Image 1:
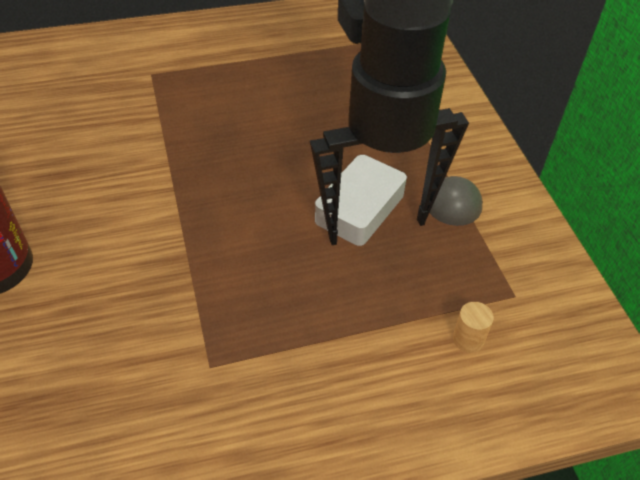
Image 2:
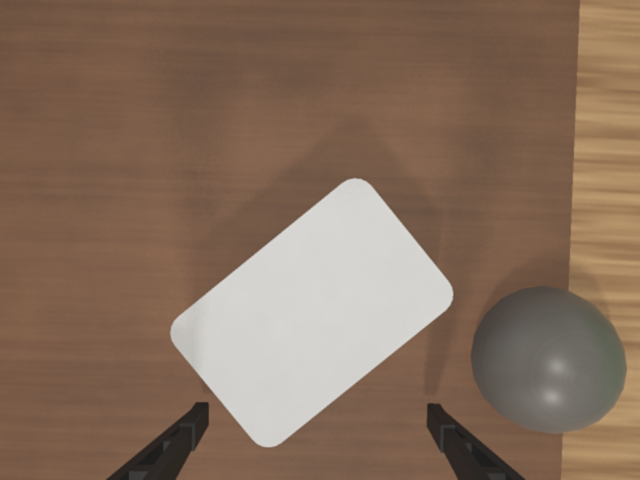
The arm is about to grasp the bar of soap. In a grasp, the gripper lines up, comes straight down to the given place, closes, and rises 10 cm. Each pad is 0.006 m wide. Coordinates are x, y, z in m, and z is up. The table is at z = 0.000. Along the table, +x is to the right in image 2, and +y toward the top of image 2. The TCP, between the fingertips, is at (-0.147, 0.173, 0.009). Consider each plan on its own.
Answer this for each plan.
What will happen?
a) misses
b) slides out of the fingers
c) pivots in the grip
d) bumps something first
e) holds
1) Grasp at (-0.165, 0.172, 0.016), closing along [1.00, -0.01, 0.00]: b
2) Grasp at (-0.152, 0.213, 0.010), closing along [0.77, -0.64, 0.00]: e
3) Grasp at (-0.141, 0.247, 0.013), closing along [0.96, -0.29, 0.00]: b
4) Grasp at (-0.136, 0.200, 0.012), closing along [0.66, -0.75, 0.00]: d
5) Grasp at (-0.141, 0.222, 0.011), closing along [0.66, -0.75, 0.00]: e
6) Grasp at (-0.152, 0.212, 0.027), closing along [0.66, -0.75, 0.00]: a
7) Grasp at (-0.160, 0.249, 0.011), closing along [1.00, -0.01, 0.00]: b
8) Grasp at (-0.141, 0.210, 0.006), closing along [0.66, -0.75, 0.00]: e
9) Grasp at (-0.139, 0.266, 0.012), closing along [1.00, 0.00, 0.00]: a
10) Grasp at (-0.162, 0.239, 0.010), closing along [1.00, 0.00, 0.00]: d
